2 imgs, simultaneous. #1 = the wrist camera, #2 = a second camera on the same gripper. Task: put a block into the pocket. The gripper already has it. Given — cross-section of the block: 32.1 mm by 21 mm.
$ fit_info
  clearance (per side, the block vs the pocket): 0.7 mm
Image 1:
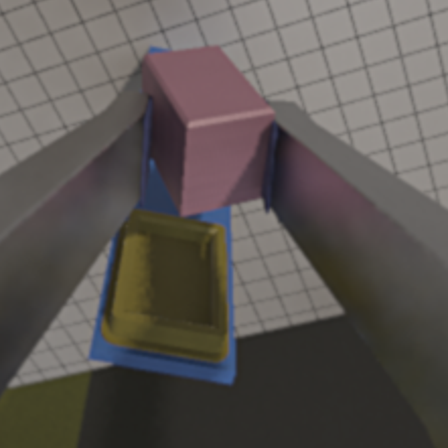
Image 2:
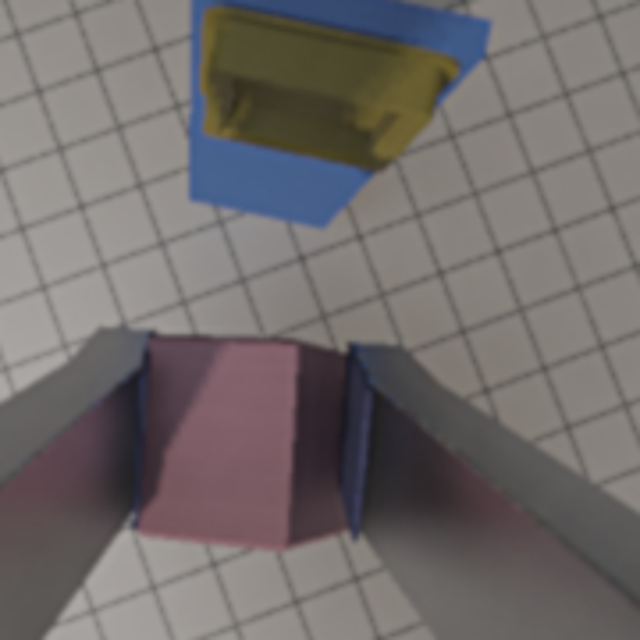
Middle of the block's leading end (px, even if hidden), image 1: [197, 168]
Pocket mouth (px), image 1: [174, 266]
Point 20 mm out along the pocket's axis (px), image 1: [189, 212]
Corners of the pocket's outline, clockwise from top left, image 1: [140, 217], [214, 231], [214, 323], [127, 308]
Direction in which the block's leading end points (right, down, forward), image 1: [-0.06, 0.86, 0.50]
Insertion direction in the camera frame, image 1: [-0.20, 0.86, 0.48]
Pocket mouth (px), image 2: [305, 126]
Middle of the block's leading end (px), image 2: [261, 344]
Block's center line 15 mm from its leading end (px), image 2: [255, 449]
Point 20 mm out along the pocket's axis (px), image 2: [277, 263]
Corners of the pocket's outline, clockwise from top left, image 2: [233, 79], [404, 116], [364, 165], [224, 135]
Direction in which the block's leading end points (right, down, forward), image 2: [0.06, -0.99, 0.11]
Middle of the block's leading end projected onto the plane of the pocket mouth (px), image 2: [305, 132]
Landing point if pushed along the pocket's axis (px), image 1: [174, 256]
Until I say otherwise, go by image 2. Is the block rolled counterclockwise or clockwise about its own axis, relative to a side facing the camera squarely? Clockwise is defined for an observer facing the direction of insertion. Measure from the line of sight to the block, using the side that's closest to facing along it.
Counterclockwise
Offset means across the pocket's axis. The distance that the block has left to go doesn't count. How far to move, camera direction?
3.7 mm toward the camera.
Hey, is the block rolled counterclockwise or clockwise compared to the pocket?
Counterclockwise
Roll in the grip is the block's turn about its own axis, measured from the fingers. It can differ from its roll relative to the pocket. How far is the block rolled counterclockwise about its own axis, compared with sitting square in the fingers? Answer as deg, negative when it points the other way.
+22
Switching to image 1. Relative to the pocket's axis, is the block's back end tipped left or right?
Left
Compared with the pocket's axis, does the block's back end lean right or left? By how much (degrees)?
8° left
